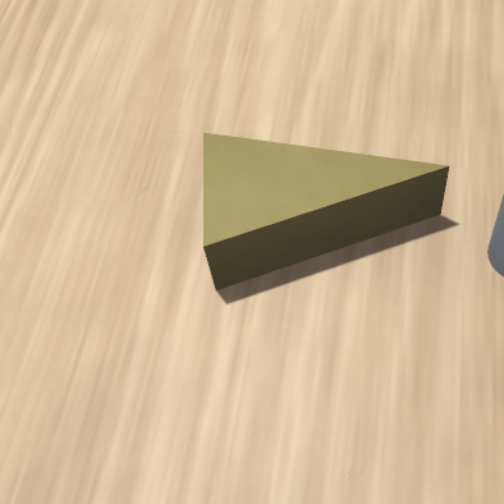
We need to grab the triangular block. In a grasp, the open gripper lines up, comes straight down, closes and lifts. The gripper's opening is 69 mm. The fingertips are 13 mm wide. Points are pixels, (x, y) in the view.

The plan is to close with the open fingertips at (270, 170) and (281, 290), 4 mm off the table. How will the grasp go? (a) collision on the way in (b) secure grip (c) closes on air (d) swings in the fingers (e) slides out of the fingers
b
